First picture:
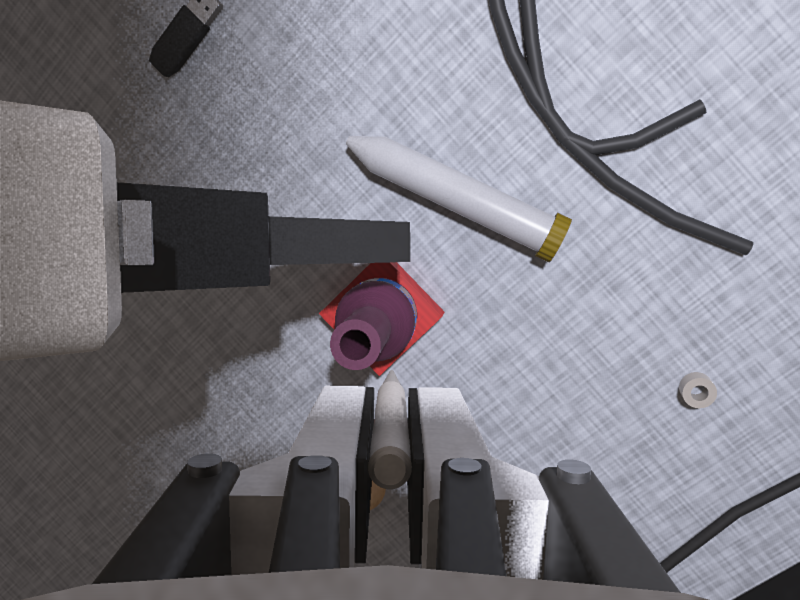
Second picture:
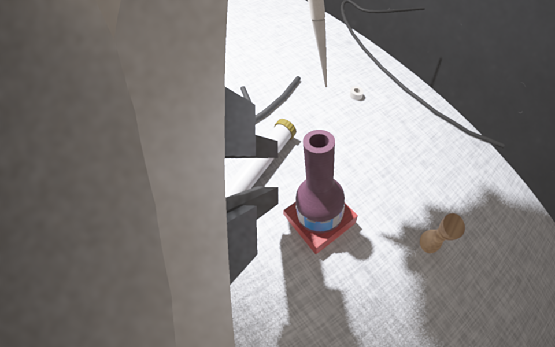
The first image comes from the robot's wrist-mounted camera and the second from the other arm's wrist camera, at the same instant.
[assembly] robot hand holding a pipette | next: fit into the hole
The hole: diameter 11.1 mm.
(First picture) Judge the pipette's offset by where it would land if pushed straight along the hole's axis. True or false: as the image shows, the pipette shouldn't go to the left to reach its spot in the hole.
False

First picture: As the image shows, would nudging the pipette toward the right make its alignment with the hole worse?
Yes

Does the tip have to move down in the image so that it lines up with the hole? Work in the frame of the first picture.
No

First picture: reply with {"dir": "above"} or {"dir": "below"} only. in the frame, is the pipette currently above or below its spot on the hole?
{"dir": "below"}

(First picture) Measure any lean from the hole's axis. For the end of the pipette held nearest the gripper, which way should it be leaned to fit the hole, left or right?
left

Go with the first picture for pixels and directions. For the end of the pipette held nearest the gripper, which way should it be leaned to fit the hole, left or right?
left

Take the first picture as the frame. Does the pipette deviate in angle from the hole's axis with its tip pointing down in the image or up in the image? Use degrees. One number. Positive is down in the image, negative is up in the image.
3.8
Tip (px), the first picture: (391, 371)
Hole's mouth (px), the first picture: (355, 344)
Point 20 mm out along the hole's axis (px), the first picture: (345, 355)
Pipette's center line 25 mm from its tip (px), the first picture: (391, 385)
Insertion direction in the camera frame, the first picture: [0.08, -0.11, 0.99]
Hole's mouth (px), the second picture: (318, 140)
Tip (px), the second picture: (326, 87)
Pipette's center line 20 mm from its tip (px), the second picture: (322, 52)
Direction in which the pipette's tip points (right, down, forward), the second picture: [0.18, 0.68, 0.71]
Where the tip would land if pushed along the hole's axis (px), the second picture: (326, 122)
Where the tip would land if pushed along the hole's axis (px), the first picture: (398, 356)

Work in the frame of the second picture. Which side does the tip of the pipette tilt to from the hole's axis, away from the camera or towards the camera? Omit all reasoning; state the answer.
Towards
